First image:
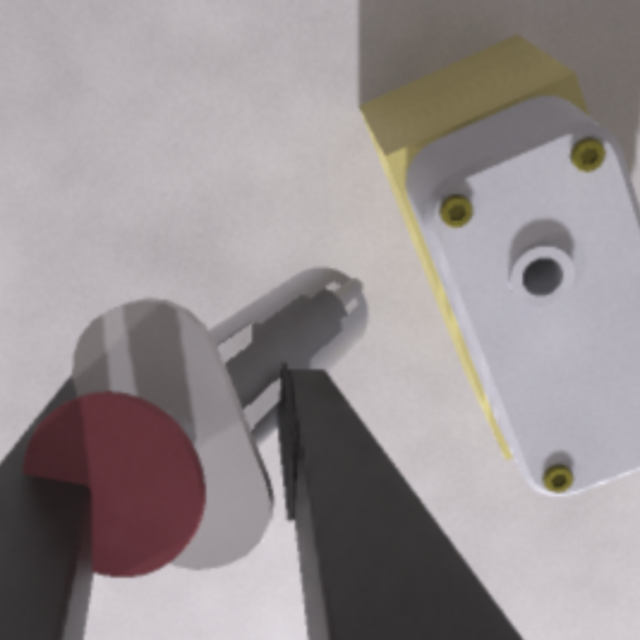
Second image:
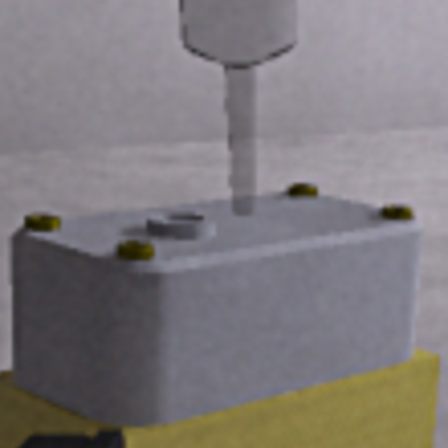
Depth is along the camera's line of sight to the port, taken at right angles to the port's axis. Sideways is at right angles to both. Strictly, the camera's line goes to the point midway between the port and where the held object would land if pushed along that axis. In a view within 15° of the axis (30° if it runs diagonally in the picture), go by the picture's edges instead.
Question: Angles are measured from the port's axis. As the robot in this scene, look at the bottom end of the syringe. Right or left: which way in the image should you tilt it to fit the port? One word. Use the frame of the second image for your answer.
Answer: left
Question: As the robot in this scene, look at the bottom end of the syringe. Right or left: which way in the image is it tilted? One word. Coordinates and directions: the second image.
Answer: right
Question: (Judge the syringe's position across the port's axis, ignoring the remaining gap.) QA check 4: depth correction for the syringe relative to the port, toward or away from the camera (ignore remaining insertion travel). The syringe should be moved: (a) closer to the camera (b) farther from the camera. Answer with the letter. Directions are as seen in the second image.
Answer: b
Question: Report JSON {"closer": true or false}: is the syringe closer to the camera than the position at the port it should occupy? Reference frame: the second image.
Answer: {"closer": true}
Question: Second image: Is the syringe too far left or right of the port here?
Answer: right
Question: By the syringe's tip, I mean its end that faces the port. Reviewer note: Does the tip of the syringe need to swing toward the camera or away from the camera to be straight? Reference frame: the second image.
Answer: The tip needs to swing 20° toward the camera.
